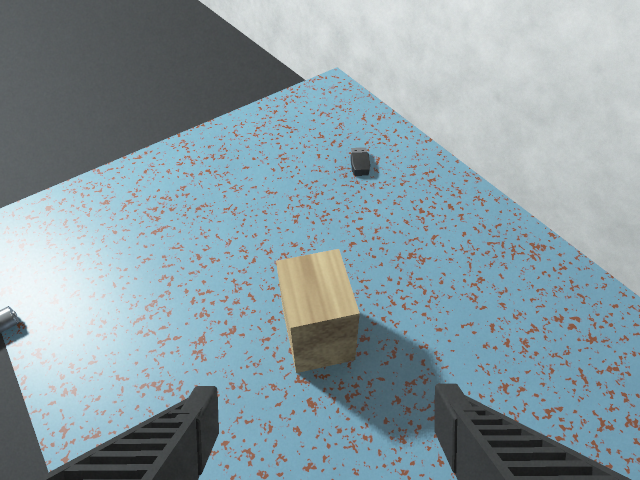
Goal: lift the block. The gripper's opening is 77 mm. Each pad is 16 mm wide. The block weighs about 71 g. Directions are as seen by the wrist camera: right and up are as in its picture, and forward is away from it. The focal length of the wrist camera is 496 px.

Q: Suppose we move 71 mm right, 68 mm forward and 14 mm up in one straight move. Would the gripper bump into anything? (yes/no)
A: no
